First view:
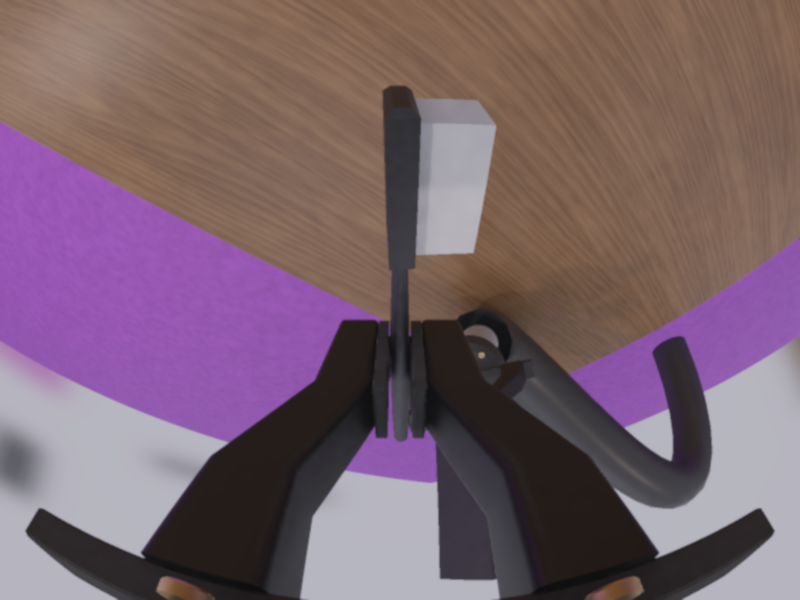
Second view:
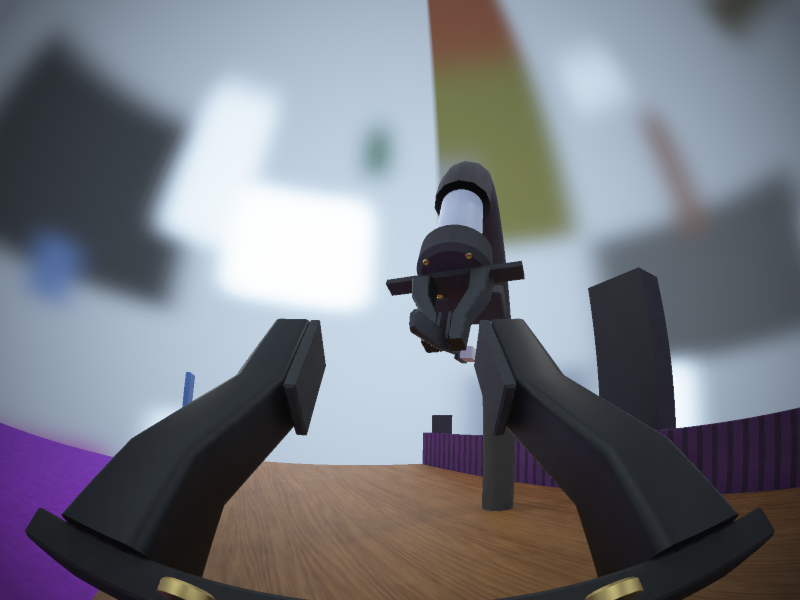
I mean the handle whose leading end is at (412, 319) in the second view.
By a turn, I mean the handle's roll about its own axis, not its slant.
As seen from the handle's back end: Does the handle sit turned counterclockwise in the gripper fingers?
Yes
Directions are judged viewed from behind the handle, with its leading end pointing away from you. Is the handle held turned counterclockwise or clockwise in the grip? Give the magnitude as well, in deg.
Counterclockwise, 4 degrees
